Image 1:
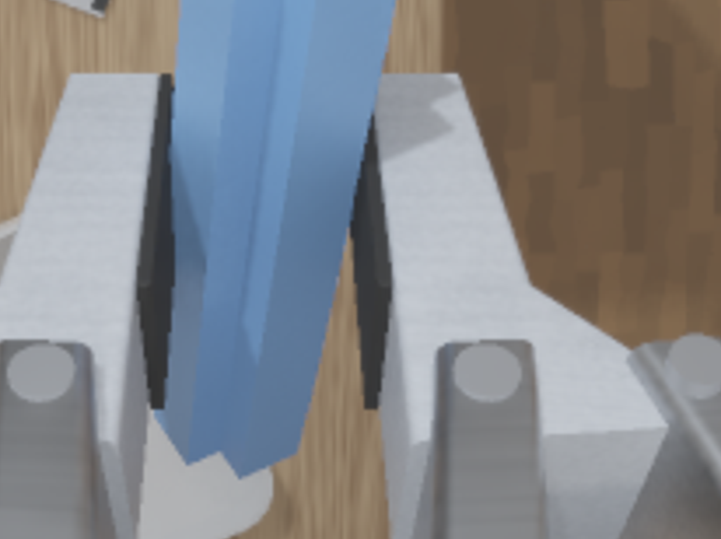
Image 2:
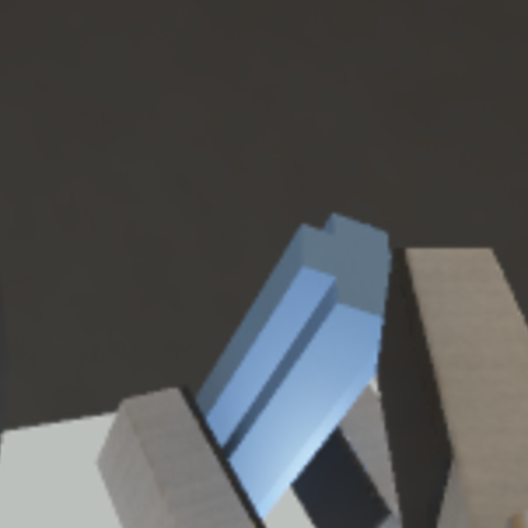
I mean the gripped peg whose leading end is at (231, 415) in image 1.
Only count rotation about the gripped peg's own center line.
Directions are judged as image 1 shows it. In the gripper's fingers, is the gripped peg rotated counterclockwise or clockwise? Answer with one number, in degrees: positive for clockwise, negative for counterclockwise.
-31.9

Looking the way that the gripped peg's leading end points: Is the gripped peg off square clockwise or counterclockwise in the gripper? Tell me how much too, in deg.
Counterclockwise, 31.9°

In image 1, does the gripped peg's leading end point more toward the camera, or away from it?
Away

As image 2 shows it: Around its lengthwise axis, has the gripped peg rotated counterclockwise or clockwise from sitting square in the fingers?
Clockwise
